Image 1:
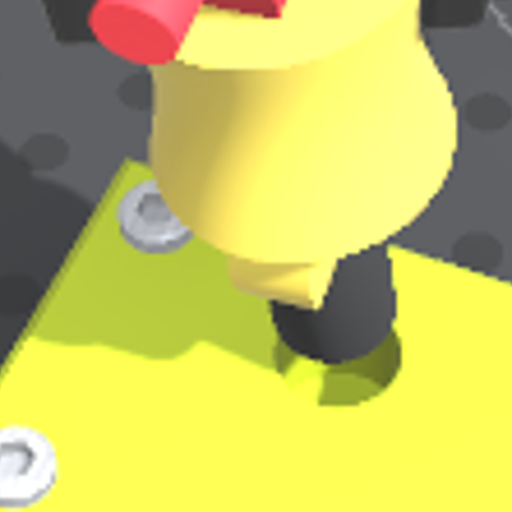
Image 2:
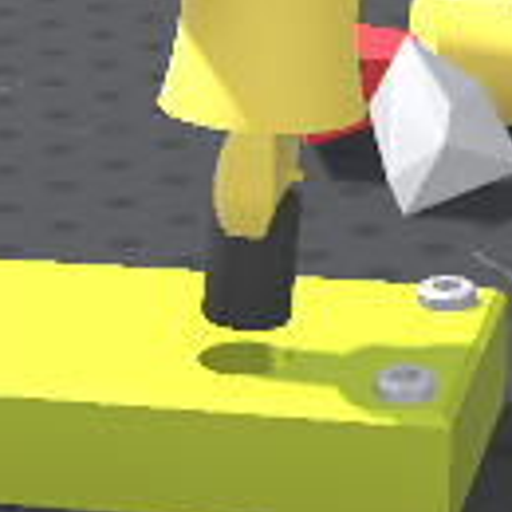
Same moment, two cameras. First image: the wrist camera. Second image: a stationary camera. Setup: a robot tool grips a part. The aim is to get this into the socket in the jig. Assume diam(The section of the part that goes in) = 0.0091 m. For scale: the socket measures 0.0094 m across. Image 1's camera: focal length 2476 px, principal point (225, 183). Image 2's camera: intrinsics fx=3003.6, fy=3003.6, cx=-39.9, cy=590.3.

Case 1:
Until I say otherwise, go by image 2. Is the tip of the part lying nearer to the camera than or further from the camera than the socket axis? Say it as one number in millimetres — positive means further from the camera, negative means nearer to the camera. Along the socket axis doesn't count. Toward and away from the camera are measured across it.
-0.4

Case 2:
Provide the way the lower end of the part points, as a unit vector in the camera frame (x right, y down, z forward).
[-0.03, 0.91, 0.41]

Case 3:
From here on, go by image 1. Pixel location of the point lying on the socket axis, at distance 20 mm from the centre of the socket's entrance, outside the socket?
(335, 186)

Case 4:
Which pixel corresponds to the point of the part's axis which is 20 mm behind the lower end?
(304, 150)

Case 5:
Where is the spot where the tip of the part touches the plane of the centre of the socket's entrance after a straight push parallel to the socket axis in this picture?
(336, 347)

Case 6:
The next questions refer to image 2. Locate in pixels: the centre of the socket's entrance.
(244, 357)

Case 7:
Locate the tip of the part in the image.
(246, 317)

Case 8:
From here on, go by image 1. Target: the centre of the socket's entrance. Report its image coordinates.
(338, 352)

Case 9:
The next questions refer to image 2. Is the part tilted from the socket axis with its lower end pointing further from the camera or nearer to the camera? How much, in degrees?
3° nearer

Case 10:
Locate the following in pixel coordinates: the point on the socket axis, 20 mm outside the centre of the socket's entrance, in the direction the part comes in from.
(241, 169)

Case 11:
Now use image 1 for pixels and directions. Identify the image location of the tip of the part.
(335, 312)

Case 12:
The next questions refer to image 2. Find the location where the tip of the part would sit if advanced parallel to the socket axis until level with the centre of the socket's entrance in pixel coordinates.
(246, 358)

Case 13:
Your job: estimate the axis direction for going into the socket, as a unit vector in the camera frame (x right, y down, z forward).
[0.06, 0.89, 0.45]

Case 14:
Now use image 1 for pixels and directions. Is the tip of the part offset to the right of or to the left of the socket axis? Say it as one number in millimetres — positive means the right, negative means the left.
-0.1

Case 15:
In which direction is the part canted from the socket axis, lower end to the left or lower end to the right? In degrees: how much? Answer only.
5° right

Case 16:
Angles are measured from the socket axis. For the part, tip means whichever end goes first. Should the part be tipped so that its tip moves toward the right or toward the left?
Its tip should move toward the left.
